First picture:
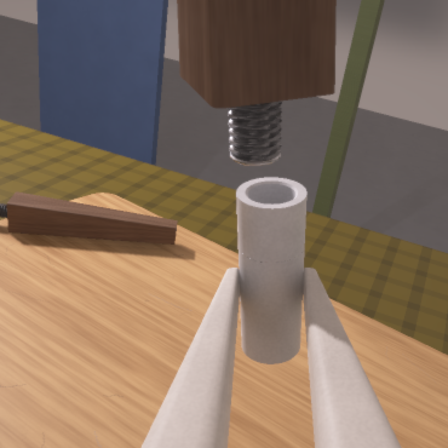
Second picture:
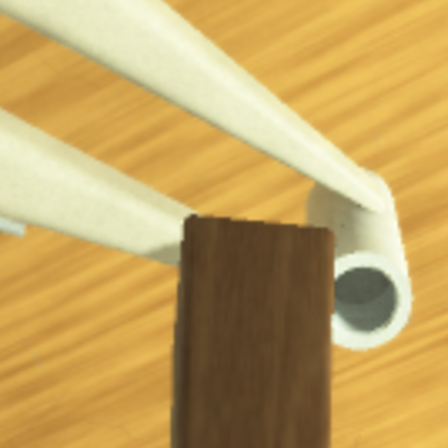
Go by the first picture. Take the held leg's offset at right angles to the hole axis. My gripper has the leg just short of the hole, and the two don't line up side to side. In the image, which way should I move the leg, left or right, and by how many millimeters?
Right, 3.4 mm
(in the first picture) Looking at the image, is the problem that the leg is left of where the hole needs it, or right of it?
It's left of it.
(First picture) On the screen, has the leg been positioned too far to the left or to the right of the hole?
It has been positioned too far to the left.
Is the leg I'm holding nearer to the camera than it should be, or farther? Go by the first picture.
It's nearer than it should be.
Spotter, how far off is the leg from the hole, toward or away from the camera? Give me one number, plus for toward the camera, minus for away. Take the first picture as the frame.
+21.8 mm
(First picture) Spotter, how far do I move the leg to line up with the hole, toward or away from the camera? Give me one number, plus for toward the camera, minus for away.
-21.8 mm
